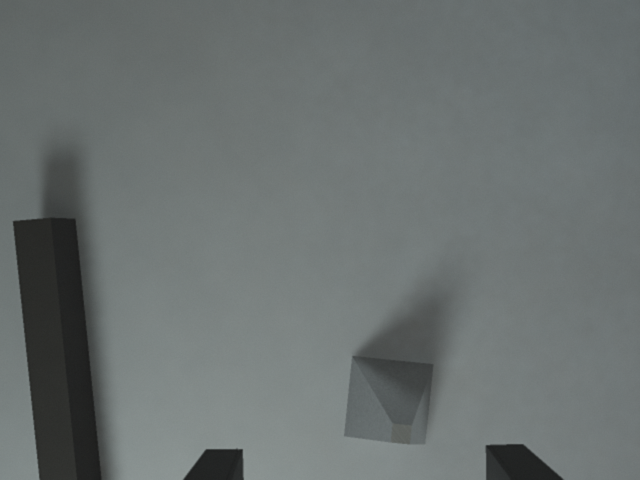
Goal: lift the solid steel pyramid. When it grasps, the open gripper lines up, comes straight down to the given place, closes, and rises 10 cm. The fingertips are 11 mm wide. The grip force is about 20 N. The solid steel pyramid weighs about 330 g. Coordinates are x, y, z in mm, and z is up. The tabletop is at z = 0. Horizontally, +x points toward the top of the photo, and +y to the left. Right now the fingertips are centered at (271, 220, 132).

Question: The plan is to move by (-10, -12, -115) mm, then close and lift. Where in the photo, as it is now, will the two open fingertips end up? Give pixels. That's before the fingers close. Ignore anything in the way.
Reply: (302, 375) and (431, 372)

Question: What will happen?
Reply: A finger catches its edge, and pushes it aside.
